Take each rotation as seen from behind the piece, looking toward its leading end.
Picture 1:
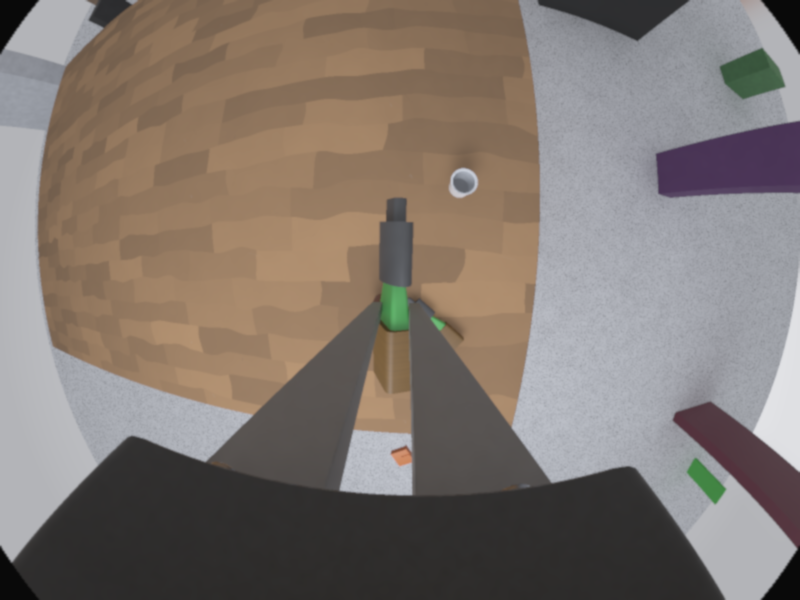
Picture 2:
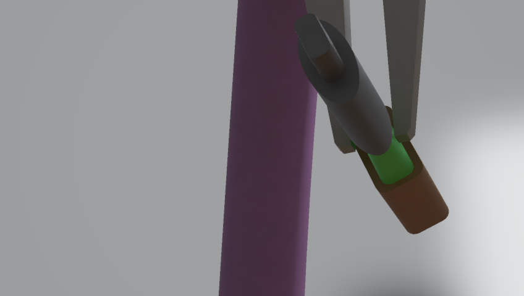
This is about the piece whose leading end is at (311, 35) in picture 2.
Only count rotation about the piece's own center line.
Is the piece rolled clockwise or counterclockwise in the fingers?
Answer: Clockwise
